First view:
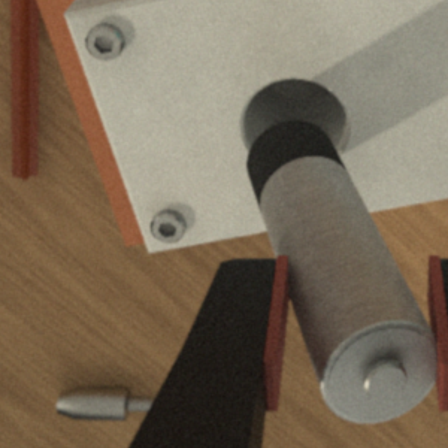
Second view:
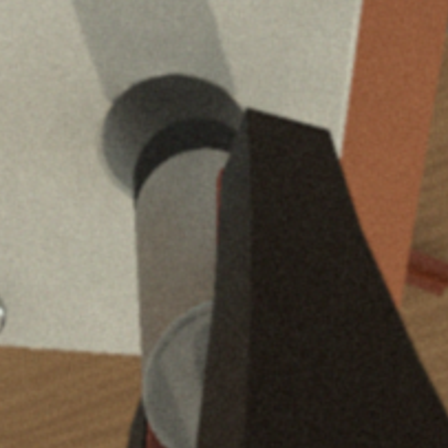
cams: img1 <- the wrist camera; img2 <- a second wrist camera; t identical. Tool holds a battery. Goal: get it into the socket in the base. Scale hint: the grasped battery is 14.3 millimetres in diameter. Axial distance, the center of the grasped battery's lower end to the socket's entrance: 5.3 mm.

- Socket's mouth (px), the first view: [295, 127]
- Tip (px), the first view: [290, 158]
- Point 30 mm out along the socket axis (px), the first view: [281, 233]
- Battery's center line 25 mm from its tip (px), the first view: [328, 248]
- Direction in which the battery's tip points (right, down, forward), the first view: [-0.28, -0.35, 0.90]
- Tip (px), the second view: [197, 179]
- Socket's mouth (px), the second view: [175, 142]
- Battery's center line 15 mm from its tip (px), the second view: [206, 226]
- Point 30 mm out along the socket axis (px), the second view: [165, 314]
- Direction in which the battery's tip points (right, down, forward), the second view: [-0.08, -0.11, 0.99]
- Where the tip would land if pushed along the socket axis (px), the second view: [197, 153]
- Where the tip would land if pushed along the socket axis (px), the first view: [292, 142]
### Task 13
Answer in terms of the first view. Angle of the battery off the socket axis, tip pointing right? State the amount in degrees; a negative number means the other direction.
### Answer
-16
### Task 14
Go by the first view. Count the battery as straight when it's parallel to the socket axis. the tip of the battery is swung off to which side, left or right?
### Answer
left
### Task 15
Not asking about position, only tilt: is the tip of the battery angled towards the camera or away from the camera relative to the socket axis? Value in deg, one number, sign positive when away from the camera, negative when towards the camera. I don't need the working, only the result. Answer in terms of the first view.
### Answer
2
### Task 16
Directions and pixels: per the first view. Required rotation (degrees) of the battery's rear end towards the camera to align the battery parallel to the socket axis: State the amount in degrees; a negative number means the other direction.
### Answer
-2
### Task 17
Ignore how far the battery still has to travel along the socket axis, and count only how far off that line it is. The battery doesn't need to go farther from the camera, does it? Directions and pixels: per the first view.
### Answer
No, it doesn't.
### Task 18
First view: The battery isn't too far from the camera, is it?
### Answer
Yes, it is.
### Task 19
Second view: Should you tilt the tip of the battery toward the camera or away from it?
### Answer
toward
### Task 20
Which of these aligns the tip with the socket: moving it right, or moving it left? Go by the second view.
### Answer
Left
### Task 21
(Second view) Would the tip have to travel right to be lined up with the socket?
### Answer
No
